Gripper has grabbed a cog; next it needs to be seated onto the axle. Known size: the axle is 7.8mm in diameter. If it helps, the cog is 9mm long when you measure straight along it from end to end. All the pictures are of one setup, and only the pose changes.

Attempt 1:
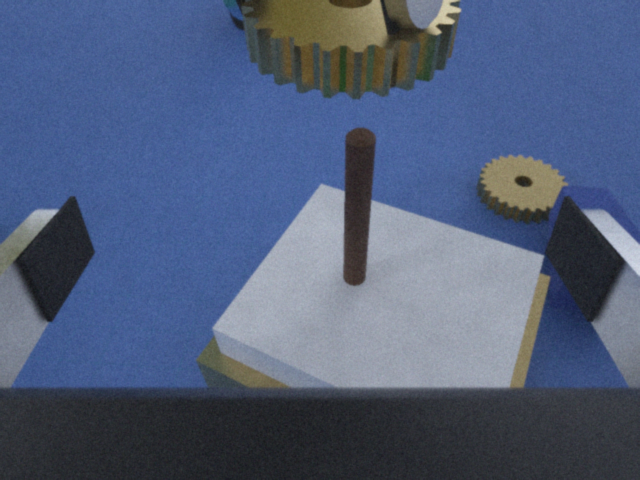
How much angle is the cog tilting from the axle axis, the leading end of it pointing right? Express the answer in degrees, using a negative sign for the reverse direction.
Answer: -1
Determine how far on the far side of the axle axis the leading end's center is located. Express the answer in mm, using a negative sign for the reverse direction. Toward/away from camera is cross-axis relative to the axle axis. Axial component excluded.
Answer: +0.5
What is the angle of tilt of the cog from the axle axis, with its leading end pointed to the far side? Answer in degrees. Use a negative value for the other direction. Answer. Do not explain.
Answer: 0
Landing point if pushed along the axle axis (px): (347, 132)
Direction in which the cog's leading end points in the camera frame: [0.01, 0.66, 0.75]

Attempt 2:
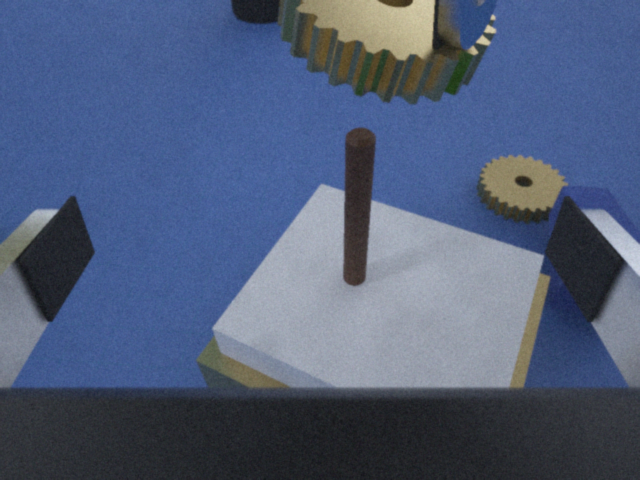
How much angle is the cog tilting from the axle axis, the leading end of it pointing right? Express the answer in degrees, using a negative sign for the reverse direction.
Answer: -12
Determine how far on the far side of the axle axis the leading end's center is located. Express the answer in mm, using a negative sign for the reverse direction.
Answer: +1.8
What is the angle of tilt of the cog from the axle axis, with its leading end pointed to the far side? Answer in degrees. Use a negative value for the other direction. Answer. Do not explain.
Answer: +5
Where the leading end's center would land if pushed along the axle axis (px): (372, 129)
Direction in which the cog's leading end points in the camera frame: [-0.17, 0.57, 0.80]

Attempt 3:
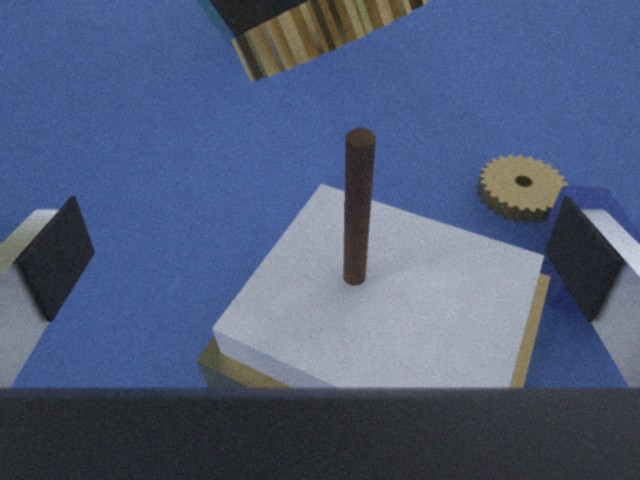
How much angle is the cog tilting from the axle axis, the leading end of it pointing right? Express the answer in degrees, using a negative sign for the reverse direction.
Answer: +23
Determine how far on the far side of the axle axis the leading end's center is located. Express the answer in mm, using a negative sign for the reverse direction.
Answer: +4.3
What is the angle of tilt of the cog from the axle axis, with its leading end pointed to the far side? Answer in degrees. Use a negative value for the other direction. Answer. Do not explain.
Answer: -21
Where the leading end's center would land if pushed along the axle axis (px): (338, 123)
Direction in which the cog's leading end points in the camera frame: [0.40, 0.83, 0.40]

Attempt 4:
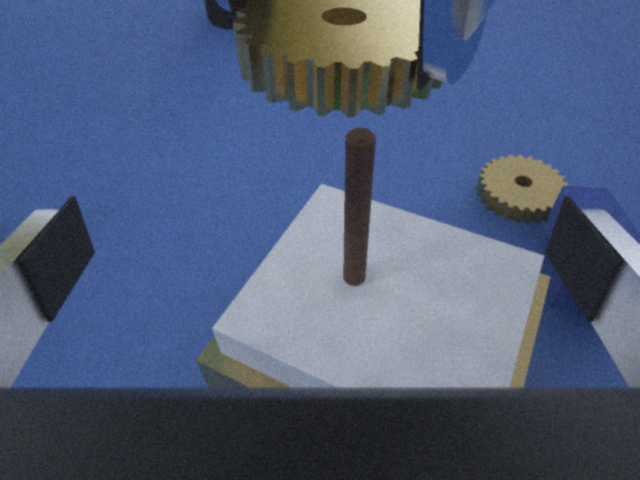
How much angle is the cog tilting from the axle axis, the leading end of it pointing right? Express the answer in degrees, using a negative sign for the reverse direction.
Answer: -1
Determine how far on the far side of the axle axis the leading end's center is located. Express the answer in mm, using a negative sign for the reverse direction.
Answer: -4.5
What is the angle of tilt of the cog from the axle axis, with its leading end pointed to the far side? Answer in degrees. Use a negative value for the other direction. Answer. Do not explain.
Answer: -2
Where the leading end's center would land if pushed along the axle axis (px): (341, 144)
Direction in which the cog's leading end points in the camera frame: [0.00, 0.69, 0.72]

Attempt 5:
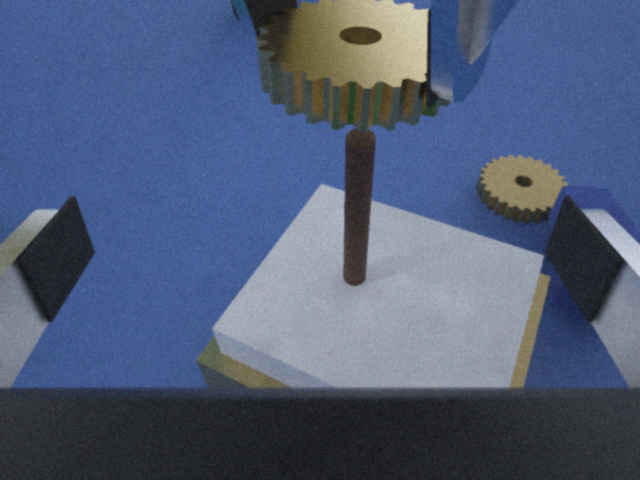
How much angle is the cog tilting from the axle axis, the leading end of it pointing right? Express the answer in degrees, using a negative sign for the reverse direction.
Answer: -2
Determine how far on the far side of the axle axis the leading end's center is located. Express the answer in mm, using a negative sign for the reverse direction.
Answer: -0.8
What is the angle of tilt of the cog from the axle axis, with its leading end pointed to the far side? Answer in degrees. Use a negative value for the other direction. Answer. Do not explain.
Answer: -2
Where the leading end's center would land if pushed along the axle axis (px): (355, 135)
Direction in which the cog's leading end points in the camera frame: [-0.01, 0.69, 0.73]

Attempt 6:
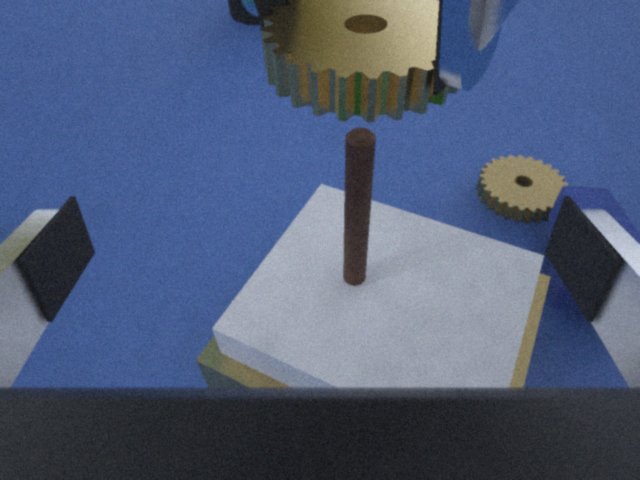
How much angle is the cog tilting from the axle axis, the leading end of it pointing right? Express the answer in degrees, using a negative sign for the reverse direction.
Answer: 0
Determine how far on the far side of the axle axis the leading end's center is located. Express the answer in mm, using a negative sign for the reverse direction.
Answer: 0.0
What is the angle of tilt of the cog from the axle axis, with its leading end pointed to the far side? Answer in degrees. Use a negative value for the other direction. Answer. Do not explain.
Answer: 0
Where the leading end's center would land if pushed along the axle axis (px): (360, 133)
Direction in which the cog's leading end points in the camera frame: [0.03, 0.67, 0.74]

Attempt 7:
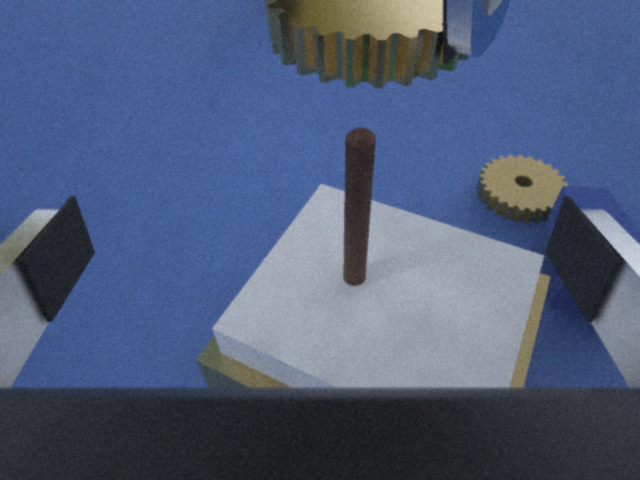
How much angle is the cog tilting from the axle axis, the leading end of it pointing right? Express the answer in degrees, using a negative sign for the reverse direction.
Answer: 0
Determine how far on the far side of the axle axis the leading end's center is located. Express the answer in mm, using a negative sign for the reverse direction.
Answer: +2.4
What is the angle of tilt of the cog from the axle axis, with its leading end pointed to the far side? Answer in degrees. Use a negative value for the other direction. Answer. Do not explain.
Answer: 0
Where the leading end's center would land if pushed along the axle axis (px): (365, 128)
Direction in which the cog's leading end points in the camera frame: [0.03, 0.67, 0.74]
